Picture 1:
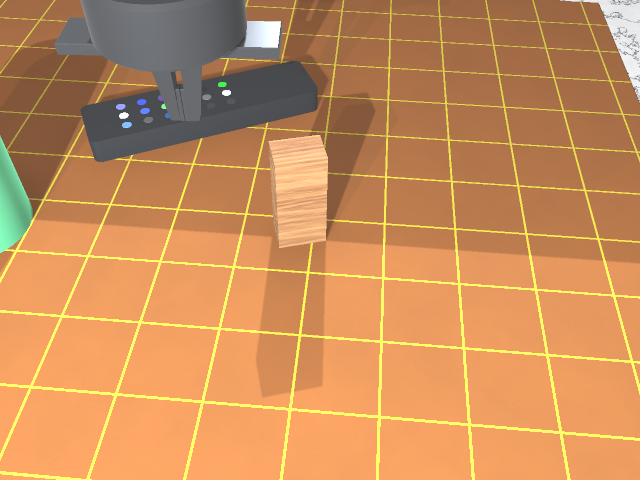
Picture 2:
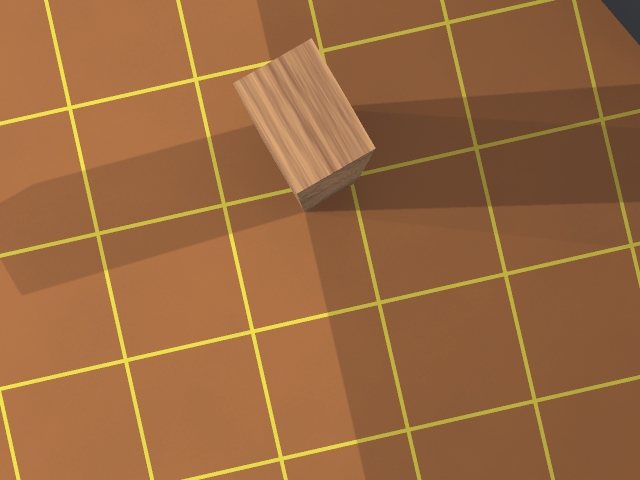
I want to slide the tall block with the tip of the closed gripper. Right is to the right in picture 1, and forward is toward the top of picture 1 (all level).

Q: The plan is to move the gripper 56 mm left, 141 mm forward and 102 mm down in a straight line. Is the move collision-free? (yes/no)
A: no
